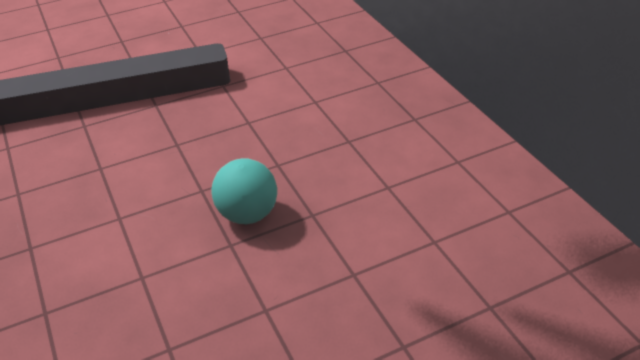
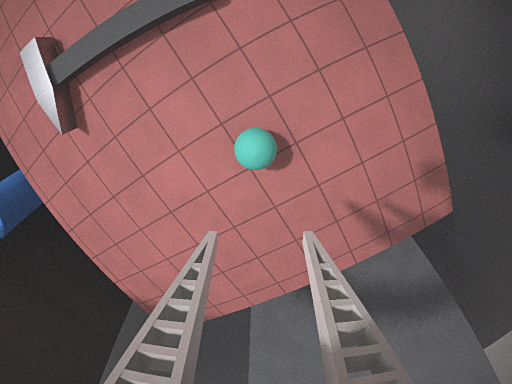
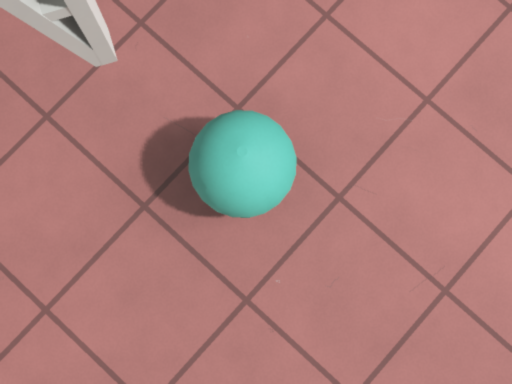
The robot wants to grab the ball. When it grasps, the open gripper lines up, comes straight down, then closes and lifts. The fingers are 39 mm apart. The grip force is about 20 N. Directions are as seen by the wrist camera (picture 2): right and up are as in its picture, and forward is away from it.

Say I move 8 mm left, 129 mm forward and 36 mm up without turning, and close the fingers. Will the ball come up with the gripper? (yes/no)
no
